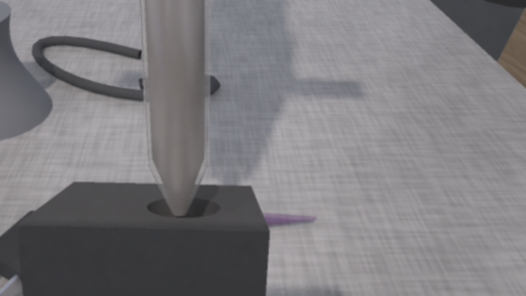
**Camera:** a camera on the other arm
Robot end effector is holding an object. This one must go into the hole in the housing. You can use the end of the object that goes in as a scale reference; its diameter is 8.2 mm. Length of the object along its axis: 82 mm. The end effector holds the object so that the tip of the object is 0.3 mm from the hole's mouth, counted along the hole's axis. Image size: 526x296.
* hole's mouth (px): [183, 206]
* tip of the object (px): [179, 212]
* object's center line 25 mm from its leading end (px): [175, 22]
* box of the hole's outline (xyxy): [147, 197, 219, 217]
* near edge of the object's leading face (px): [179, 216]
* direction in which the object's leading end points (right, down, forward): [0.00, 0.92, 0.39]
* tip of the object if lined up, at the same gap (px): [183, 204]
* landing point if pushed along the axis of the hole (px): [179, 214]
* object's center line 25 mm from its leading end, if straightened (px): [181, 23]
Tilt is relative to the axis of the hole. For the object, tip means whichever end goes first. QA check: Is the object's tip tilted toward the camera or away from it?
The tip is tilted 8.2° away from the camera.
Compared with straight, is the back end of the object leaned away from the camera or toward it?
Toward the camera
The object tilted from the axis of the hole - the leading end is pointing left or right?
right
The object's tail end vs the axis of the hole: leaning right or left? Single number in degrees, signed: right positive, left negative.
-1.7
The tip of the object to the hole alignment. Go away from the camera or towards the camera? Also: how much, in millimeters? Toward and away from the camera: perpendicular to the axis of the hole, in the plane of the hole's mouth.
away, 4 mm
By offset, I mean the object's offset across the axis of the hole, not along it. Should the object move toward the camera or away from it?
away
